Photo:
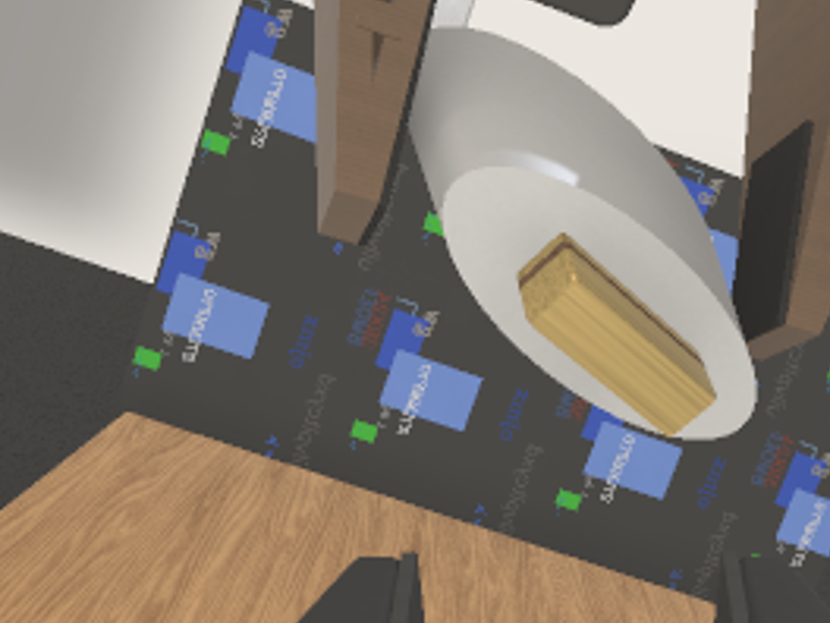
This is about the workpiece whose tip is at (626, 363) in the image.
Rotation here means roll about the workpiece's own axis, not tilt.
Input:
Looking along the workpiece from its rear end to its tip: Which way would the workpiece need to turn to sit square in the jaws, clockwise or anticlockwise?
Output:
clockwise
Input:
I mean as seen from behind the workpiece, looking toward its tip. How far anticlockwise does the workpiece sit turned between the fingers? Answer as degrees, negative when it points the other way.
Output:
+26
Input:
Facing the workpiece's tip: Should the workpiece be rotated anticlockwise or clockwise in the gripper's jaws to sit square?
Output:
anticlockwise
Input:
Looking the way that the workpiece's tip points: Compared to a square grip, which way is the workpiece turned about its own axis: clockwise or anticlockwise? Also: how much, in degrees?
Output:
26° anticlockwise
